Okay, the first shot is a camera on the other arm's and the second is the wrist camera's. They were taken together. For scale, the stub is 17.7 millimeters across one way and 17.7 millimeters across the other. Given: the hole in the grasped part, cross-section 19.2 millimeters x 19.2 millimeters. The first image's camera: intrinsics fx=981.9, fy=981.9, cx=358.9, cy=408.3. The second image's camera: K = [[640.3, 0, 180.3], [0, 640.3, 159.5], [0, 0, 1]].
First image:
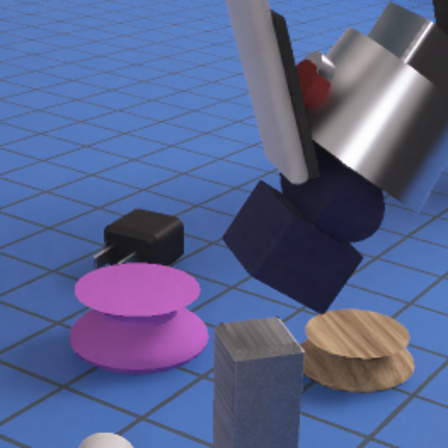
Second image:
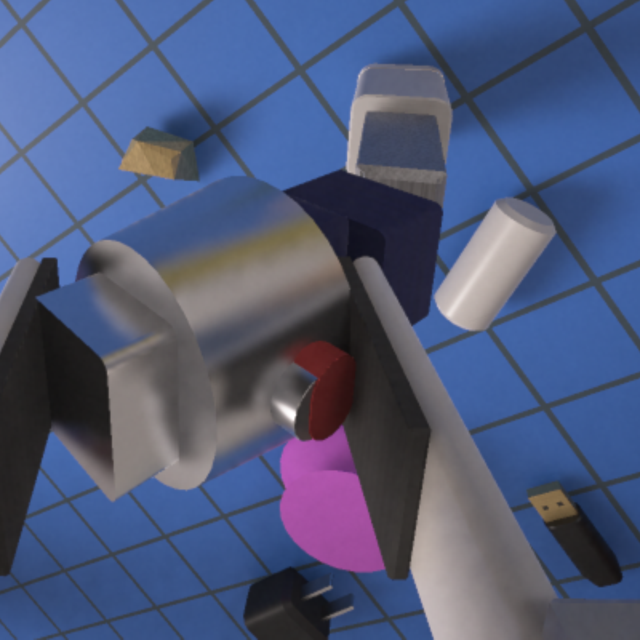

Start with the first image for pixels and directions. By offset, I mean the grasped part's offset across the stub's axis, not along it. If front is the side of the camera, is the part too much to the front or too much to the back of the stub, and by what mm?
Too much to the back, 0.8 mm.

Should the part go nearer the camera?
Yes

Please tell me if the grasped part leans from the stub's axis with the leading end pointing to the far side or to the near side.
near side

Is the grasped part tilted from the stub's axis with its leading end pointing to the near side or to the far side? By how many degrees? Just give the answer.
13° to the near side

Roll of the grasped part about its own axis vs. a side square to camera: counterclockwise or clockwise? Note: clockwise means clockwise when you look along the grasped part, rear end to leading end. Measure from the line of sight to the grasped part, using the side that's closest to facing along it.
counterclockwise

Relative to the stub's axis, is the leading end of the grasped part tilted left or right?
left

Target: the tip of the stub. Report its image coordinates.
(258,332)

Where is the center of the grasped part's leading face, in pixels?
(272,276)

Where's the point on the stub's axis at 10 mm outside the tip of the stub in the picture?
(260,295)

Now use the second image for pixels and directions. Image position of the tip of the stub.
(396,211)

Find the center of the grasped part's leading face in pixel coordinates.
(380,240)

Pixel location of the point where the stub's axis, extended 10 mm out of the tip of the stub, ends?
(396,232)

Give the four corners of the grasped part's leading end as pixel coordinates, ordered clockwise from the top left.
(335,167), (445,204), (428,320), (327,270)

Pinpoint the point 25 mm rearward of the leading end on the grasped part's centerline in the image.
(289,286)

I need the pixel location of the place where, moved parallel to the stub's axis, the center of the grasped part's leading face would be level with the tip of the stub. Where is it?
(382,209)

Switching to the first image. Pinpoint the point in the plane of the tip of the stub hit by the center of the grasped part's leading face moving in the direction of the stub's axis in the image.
(269,331)
